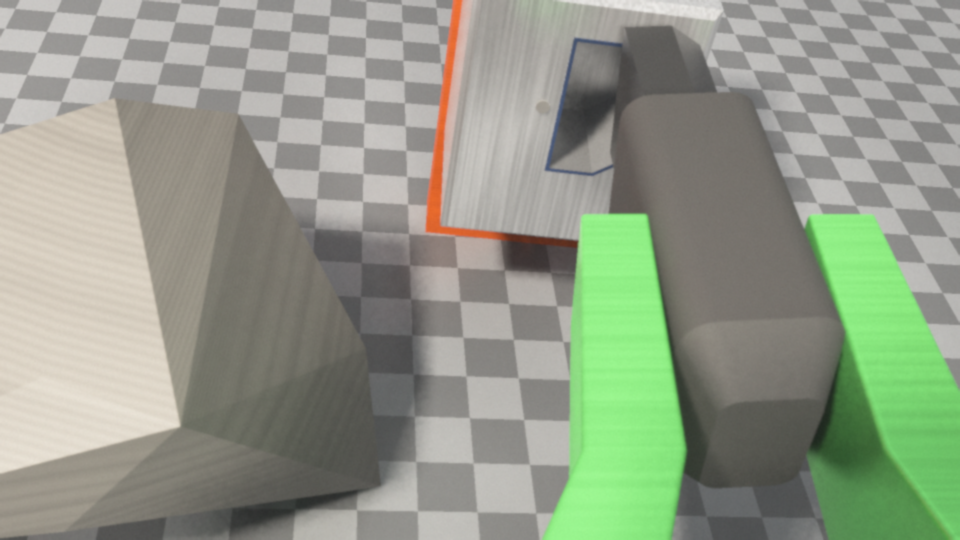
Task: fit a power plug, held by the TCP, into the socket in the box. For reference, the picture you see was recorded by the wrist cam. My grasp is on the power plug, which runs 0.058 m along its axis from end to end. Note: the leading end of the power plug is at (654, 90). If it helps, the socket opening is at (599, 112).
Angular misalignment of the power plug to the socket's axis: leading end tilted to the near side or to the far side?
Near side
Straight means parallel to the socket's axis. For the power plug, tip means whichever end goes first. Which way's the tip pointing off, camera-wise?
Toward the camera.
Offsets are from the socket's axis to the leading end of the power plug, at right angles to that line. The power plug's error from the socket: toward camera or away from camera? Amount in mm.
Toward camera, 2.3 mm.
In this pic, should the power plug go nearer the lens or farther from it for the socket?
Farther
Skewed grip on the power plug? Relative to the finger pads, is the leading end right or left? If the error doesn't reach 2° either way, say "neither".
Left
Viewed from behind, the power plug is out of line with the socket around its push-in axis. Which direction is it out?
Counterclockwise
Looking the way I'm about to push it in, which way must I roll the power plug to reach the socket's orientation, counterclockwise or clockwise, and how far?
Clockwise, 8°.
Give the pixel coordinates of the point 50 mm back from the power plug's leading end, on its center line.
(740, 380)
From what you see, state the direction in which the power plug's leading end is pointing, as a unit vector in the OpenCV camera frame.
[-0.06, -0.72, 0.69]
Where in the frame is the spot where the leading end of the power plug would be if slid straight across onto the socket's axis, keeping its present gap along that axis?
(600, 115)
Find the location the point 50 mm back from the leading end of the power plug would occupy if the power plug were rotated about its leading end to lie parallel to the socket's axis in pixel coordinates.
(715, 362)
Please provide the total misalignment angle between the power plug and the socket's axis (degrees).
5°
